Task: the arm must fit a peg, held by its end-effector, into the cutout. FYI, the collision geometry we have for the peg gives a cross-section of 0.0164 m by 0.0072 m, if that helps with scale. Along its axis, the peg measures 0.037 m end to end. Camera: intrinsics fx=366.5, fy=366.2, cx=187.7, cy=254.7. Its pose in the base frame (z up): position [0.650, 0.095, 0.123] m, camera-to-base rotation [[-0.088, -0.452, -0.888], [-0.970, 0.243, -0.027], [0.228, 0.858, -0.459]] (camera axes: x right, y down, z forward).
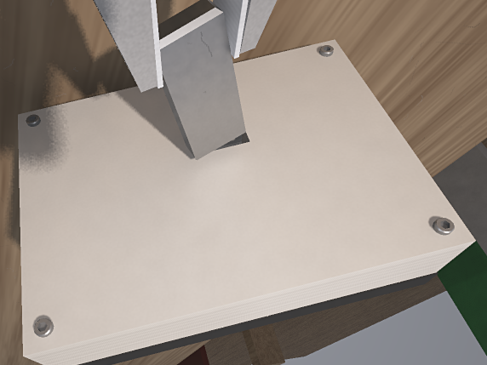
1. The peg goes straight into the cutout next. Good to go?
Not yet. Tilt the peg's rear end 10.7° right, pivoting on its leading end. Twist it 12.0° clockwise, as seen from its rear end. Shift the peg 0.10 cm right and 0.33 cm away from the camera. Then guide it straight in.
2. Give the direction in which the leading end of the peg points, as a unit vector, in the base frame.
[-0.98, -0.18, 0.03]
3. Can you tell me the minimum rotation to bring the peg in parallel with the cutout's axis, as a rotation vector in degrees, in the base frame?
[0, -2, -11]
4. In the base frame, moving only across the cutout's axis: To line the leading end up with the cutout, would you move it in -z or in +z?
-z
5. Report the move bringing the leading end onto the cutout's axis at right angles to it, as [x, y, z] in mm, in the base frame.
[0.0, -1.8, -3.0]
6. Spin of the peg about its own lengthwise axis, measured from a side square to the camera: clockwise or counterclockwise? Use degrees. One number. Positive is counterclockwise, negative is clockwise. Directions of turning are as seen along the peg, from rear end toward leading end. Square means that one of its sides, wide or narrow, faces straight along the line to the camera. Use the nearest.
14.9
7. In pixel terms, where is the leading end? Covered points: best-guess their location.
[216, 141]
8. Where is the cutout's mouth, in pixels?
[219, 139]
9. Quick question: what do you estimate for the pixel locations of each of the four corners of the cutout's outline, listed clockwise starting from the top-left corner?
[189, 136], [242, 123], [250, 141], [195, 155]
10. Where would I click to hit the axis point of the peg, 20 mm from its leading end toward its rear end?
[199, 85]
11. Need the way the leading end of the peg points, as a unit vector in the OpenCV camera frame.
[0.27, 0.42, 0.86]
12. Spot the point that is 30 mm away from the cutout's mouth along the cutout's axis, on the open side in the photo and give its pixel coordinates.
[217, 44]
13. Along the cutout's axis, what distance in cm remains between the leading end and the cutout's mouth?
0.25 cm
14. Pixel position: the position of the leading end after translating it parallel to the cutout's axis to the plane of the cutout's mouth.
[216, 147]
